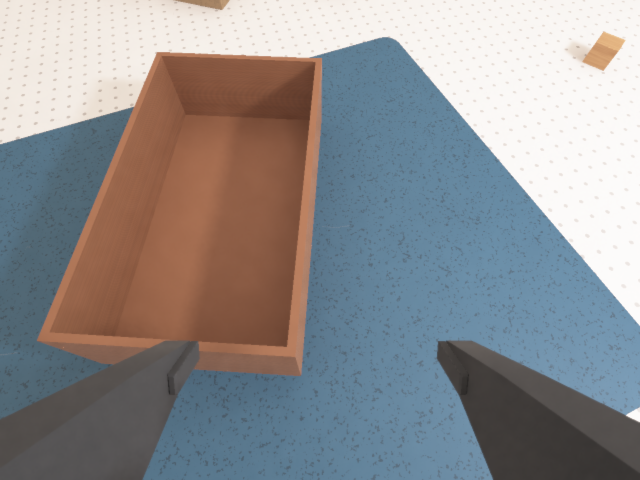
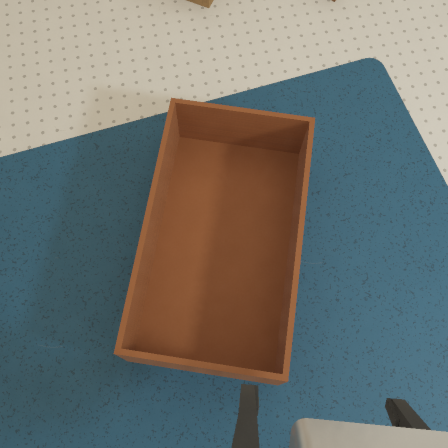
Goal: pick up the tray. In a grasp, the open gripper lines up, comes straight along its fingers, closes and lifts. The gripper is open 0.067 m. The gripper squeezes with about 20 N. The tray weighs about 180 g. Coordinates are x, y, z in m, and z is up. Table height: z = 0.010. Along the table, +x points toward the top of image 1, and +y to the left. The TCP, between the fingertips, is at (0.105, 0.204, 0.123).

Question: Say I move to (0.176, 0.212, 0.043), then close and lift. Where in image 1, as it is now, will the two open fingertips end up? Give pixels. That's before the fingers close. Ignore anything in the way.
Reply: (243, 251) and (362, 251)

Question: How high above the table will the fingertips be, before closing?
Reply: 0.033 m

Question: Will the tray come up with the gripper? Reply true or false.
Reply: true

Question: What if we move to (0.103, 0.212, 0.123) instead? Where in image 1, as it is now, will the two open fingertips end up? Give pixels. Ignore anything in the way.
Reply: (169, 355) and (408, 355)

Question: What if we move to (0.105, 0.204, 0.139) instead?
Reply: (181, 335) and (454, 335)

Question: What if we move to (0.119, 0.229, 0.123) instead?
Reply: (121, 302) and (344, 302)

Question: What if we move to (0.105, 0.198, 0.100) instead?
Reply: (234, 363) and (434, 363)
